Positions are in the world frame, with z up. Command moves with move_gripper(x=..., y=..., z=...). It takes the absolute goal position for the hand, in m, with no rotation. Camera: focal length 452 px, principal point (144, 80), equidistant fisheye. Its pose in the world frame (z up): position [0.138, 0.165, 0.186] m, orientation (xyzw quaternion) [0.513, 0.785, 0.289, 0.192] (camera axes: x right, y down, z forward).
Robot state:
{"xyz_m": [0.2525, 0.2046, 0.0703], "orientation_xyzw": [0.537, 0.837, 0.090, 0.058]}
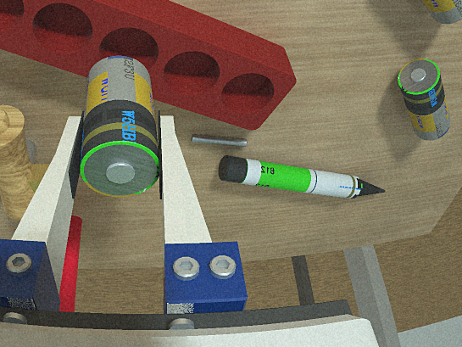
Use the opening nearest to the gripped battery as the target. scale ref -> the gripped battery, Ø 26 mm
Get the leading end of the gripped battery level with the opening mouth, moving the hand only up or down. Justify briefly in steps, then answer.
Now at [0.2525, 0.2046, 0.0703]
Move by [0.0000, 0.0000, -0.0234]
x: 0.2525 + 0.0000 = 0.2525
y: 0.2046 + 0.0000 = 0.2046
z: 0.0703 - 0.0234 = 0.0469
Answer: move_gripper(x=0.2525, y=0.2046, z=0.0469)
